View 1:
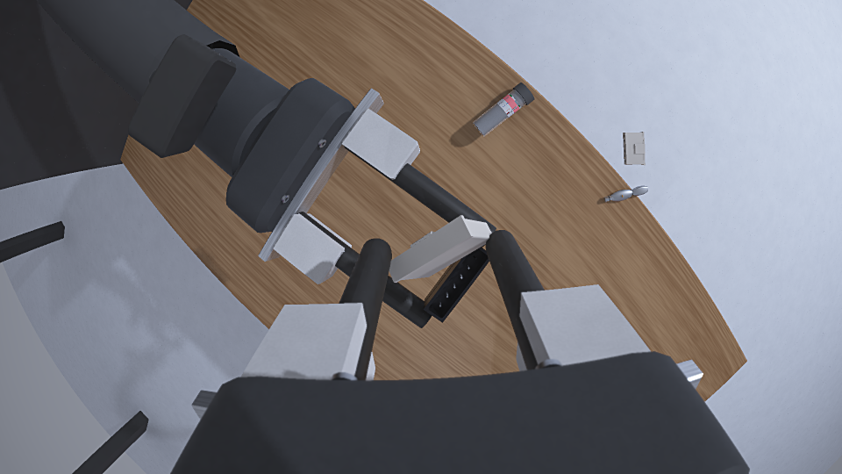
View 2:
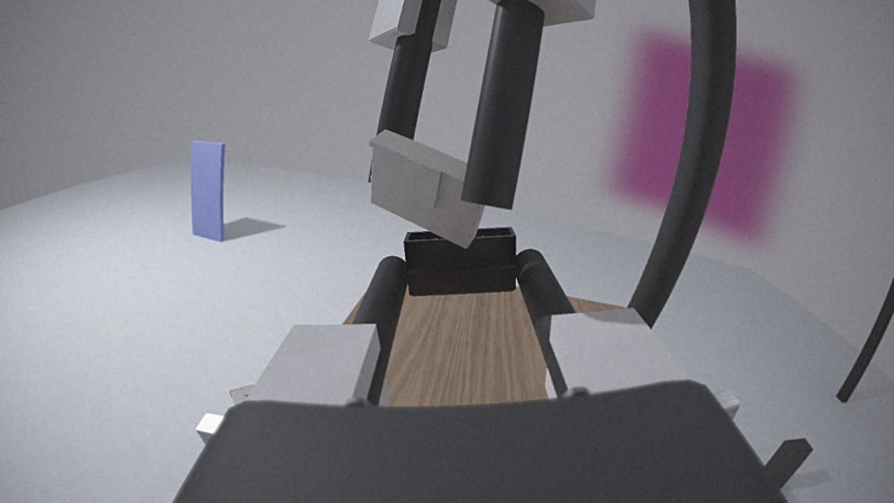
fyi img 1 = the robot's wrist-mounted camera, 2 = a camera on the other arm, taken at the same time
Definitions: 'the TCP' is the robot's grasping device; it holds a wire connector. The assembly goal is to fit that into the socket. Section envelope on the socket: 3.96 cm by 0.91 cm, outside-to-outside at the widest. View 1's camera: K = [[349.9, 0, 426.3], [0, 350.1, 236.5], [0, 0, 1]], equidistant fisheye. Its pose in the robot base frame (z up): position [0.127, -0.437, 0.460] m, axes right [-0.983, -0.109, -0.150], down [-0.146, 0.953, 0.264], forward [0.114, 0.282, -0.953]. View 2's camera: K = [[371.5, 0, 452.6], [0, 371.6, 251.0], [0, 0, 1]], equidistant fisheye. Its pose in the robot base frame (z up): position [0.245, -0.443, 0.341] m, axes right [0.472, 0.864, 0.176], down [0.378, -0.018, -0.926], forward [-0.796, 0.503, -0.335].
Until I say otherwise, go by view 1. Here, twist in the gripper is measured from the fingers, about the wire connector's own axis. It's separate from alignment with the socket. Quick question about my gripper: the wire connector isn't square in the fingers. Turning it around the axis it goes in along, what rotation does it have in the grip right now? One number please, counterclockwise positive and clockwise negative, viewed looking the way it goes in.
23°

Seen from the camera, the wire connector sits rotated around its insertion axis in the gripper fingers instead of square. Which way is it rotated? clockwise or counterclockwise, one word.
counterclockwise

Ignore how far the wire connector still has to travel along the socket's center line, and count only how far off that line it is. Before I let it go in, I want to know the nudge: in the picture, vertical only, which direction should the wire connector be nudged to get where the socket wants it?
Down

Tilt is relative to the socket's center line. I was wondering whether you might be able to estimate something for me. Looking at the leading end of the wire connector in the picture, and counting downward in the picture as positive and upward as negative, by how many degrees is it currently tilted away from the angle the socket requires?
+6°

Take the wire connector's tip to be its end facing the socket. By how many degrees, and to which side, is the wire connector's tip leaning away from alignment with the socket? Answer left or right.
31 degrees, right

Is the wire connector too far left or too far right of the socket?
left

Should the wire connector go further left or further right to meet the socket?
right

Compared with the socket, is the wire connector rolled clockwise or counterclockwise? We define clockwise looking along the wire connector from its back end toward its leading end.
clockwise

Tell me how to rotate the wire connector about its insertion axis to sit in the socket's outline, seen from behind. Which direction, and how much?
Counterclockwise, 24 degrees
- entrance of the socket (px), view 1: [458, 283]
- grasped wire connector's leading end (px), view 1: [456, 251]
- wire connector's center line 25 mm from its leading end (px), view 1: [427, 251]
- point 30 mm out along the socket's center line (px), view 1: [462, 298]
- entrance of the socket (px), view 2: [459, 233]
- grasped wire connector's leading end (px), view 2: [422, 218]
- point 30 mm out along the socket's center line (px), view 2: [455, 156]
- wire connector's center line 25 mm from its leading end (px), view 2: [431, 160]
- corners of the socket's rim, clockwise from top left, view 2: [410, 233], [508, 228], [511, 235], [407, 240]
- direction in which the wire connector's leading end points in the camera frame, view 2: [-0.17, 0.64, 0.75]
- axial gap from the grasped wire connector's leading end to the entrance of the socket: 10.4 mm
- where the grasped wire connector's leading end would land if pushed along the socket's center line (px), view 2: [424, 245]
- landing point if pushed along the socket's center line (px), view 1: [454, 248]

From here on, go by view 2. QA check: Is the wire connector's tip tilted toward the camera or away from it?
The tip is tilted 29° away from the camera.

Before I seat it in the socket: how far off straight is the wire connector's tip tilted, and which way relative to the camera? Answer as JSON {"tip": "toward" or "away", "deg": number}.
{"tip": "away", "deg": 29}
